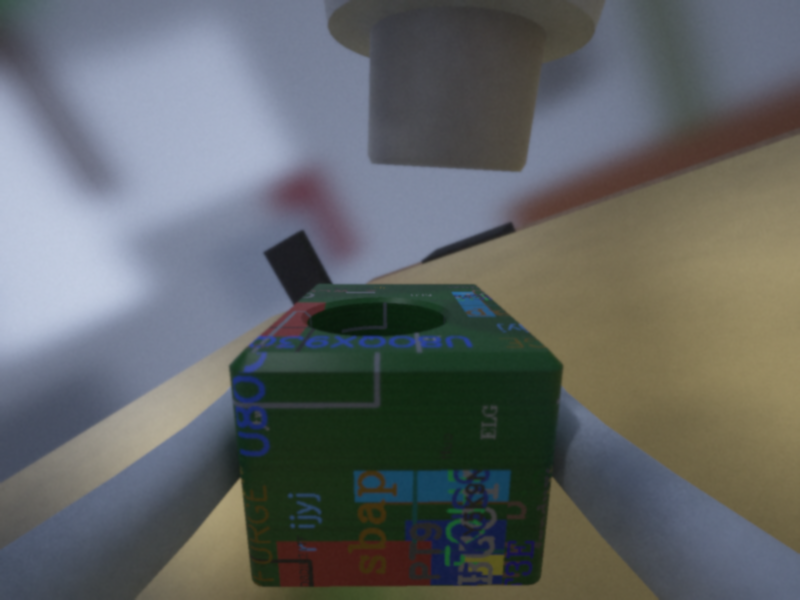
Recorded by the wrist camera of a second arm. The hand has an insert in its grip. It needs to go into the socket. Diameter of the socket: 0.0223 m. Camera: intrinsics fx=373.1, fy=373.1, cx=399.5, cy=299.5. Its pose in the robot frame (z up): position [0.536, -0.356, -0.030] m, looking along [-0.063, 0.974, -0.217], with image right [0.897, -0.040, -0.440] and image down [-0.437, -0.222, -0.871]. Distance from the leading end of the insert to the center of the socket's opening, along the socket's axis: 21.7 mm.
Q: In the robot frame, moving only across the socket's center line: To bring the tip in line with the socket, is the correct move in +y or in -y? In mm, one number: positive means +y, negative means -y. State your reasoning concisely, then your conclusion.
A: Move right ≈ -9.7 mm, along [0.90, -0.06, -0.44]
Move away from the camera ≈ 6.2 mm, along [0.05, 1.00, -0.03]
y: -9.7 × -0.06 + 6.2 × 1.0 = 6.8 mm
Final answer: 6.8

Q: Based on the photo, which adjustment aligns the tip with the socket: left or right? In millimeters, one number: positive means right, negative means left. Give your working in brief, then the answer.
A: Tip at [444, 168], socket at [377, 313]
Gap along the axis ≈ 21.7 mm
Pushed straight in, it lands at [440, 324]
Its miss has a component of 63.1 px right
Scale that way ≈ 6.49 px/mm
Offset = 63.1 / 6.49 = 9.7 mm
Final answer: -9.7

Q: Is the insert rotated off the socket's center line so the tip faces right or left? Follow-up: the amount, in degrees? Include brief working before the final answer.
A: Tip at [444, 168]
10 mm back along its center line: [452, 82]
If it were straight, that would be at [446, 84]
The difference has a component of 4.2 px right
At about 8.0 px/mm, that's 4.2 / 8.0 = 0.5 mm
Its rear end leans asin(0.5 / 10) = 3° that way, so its tip points left
Final answer: left, 3°

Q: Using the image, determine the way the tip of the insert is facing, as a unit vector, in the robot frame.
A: [-0.48, 0.12, -0.87]

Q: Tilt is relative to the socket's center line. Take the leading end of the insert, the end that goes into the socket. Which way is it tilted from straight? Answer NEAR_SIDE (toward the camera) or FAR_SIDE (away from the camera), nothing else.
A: FAR_SIDE

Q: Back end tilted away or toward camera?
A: toward

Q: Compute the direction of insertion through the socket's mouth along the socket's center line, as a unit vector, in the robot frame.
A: [-0.44, 0.00, -0.90]

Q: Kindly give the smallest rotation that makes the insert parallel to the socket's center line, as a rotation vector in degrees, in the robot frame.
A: [-6, -3, 3]

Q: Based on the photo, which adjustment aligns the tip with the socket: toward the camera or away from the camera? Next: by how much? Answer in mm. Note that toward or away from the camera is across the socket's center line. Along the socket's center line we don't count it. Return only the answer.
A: away, 6.2 mm
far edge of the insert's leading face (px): [439, 167]
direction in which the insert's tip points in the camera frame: [-0.05, 0.94, 0.34]
